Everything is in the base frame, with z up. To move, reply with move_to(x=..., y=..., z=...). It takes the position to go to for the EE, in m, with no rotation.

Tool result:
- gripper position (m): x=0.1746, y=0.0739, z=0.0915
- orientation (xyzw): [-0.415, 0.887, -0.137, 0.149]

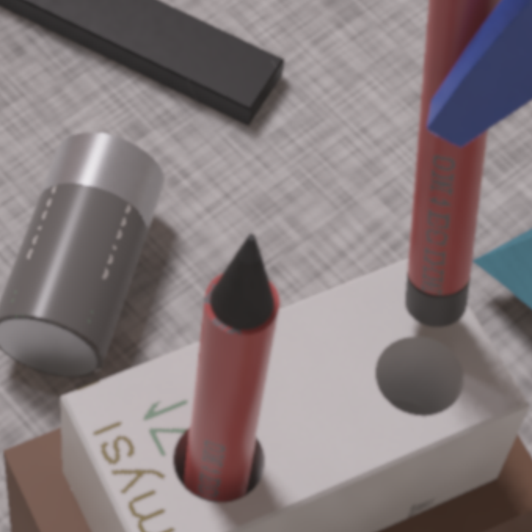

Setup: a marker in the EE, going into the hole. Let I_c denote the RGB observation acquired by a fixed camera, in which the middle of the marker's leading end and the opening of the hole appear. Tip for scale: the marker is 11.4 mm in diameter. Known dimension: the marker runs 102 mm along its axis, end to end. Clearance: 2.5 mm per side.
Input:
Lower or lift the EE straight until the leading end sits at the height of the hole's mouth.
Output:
move_to(x=0.1746, y=0.0739, z=0.0853)
